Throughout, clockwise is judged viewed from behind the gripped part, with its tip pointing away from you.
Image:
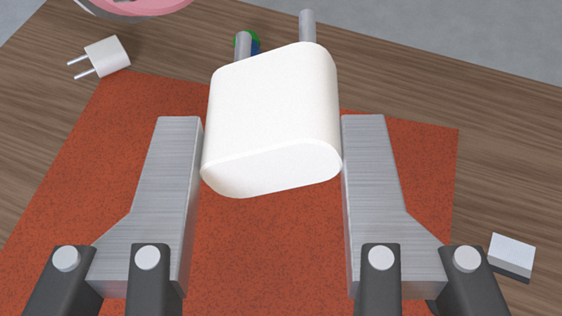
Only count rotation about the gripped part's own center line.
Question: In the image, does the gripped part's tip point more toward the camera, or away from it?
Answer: away
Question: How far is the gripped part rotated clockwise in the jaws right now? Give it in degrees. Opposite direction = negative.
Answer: -22
